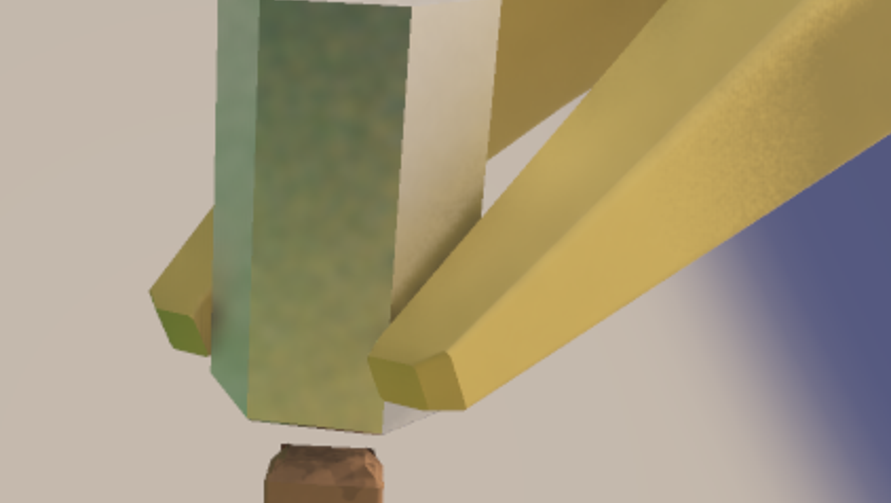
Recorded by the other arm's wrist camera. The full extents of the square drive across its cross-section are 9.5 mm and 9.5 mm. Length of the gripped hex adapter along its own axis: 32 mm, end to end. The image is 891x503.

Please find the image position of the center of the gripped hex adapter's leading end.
(335, 389)
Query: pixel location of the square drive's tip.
(326, 453)
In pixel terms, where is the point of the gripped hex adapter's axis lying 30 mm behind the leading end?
(355, 16)
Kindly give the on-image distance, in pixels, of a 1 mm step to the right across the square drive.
12.2
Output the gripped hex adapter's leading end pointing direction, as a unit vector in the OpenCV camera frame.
[-0.03, 0.91, 0.41]
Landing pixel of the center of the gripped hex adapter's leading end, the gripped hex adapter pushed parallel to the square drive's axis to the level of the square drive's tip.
(332, 444)
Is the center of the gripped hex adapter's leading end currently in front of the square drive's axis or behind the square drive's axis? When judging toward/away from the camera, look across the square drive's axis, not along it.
Behind
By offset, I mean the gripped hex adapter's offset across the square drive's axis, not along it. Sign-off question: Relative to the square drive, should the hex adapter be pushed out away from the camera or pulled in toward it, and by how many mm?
In toward the camera, 3.9 mm
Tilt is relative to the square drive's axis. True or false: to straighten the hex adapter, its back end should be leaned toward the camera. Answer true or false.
false
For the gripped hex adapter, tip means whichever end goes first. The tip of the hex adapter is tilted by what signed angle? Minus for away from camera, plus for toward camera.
-11°
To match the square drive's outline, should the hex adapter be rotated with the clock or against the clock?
with
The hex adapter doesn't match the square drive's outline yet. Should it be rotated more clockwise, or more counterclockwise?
It should be rotated more clockwise.
